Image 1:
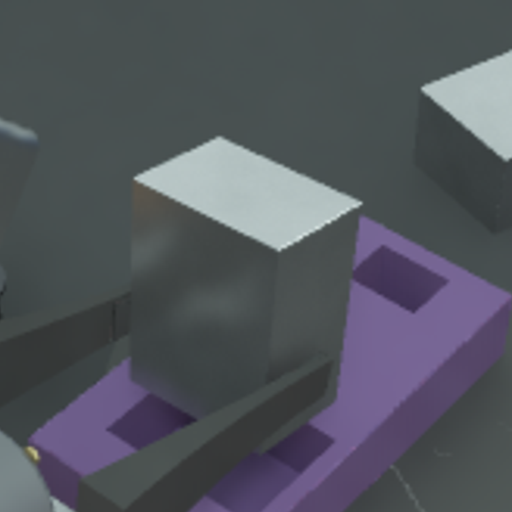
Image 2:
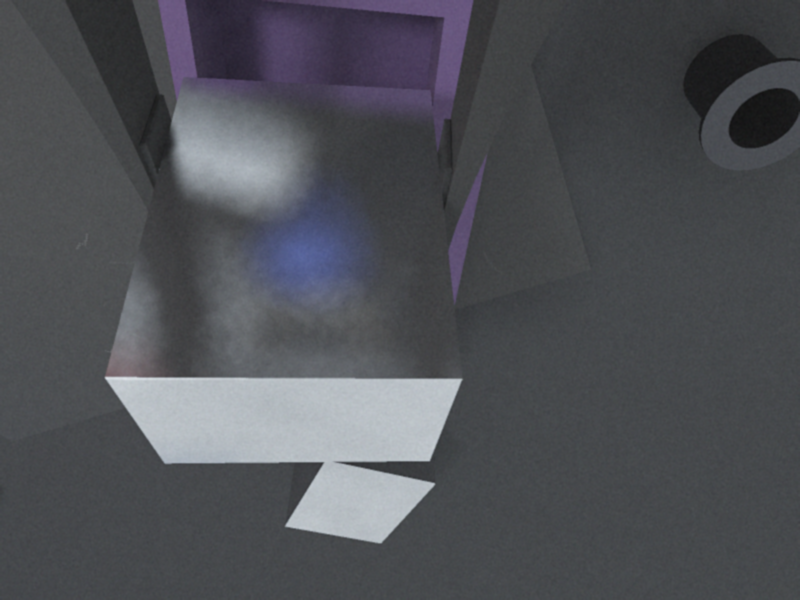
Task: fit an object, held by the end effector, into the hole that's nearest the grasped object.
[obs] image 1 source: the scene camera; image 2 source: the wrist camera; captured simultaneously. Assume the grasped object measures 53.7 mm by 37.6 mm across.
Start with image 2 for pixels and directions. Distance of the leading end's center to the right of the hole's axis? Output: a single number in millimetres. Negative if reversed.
1.7
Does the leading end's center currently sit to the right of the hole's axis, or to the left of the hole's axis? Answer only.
Right
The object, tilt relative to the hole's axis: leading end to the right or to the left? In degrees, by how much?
6° left
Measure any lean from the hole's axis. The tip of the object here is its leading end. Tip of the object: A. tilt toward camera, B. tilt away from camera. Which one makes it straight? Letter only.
B
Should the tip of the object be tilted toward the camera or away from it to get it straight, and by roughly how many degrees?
Away from the camera, 10°
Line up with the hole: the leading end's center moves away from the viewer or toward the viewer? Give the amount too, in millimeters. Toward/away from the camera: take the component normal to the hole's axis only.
6.3 mm toward
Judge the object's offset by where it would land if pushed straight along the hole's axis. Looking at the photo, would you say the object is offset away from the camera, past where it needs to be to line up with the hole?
Yes
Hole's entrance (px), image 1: (220, 435)
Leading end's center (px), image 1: (232, 391)
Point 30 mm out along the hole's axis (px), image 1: (218, 371)
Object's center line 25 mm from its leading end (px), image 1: (237, 326)
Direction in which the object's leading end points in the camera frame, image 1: [-0.09, 0.78, 0.62]
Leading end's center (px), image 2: (312, 149)
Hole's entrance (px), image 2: (316, 95)
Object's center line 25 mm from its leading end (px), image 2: (307, 226)
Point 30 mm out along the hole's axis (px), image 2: (302, 158)
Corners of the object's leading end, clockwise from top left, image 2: (183, 76), (430, 89), (412, 205), (212, 198)
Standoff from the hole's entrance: 15.3 mm
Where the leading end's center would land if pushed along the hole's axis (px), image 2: (318, 118)
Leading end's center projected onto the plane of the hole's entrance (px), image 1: (233, 422)
